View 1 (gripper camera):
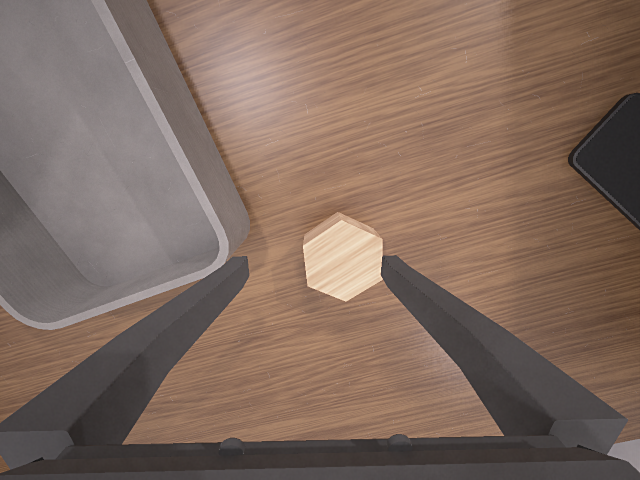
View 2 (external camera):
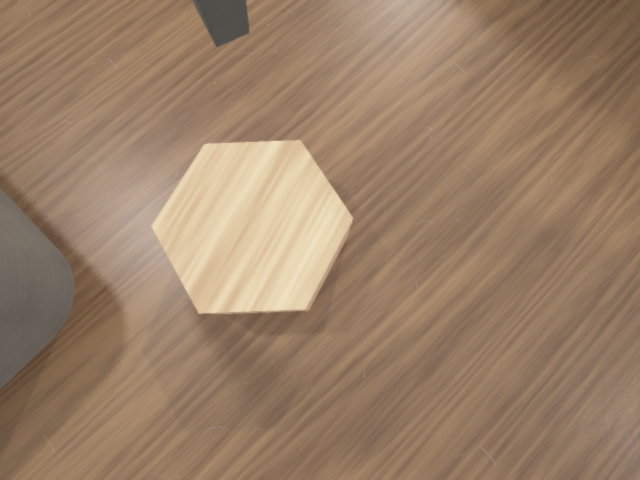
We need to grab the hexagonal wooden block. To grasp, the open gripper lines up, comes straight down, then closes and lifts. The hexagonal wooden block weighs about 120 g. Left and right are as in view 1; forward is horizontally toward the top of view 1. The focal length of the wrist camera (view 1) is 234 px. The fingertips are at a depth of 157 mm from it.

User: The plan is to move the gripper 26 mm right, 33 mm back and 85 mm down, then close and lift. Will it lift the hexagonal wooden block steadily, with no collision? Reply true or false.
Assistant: true

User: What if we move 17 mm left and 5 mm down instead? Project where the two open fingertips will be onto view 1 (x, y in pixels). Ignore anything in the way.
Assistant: (225, 263) and (355, 262)

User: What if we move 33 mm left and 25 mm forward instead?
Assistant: (191, 230) and (332, 230)

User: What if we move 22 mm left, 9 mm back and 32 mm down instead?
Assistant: (233, 259) and (343, 258)

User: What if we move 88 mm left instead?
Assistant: (114, 267) and (250, 266)

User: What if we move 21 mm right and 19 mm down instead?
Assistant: (283, 255) and (402, 254)

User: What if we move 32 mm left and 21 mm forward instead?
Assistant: (194, 236) and (334, 235)

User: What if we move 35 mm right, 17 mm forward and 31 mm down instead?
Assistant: (302, 229) and (417, 228)
